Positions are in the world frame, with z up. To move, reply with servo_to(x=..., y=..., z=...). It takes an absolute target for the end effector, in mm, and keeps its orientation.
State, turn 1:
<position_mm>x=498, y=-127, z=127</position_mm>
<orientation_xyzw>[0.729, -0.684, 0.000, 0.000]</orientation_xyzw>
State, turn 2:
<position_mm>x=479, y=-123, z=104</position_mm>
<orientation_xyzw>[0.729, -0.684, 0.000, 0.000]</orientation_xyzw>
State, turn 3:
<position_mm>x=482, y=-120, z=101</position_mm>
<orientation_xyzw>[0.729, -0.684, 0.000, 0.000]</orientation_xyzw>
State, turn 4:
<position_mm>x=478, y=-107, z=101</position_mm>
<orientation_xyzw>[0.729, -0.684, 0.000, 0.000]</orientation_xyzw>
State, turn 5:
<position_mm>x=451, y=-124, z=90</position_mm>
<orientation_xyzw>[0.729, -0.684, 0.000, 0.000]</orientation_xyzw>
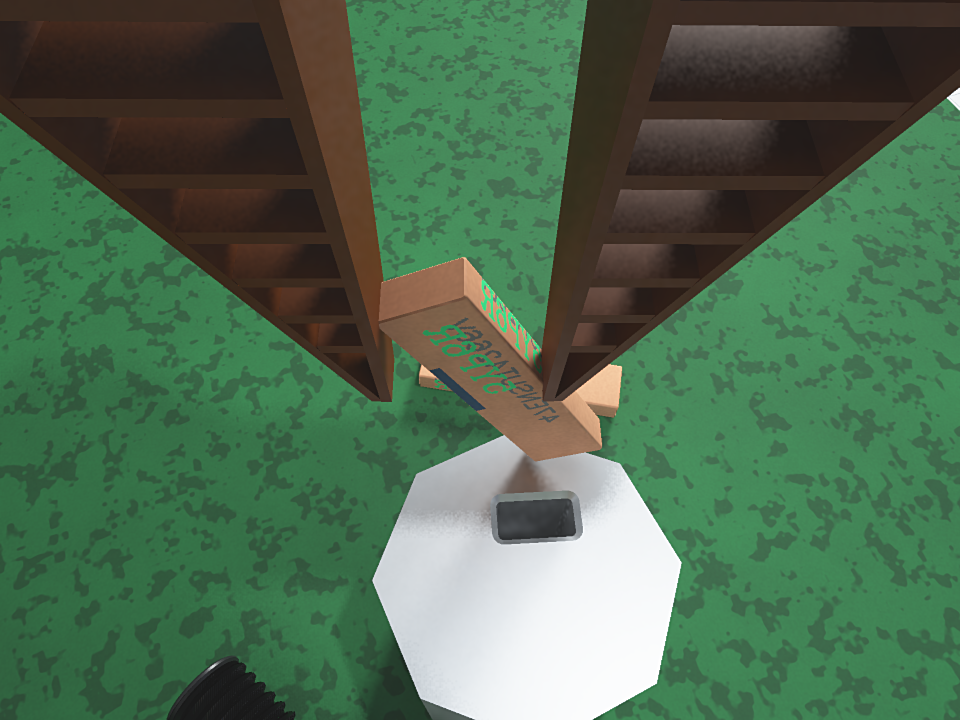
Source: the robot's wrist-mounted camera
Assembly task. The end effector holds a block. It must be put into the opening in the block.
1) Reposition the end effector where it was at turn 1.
servo_to(x=498, y=-127, z=127)

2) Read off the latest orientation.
[0.729, -0.684, 0.000, 0.000]

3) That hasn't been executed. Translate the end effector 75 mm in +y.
servo_to(x=451, y=-49, z=90)
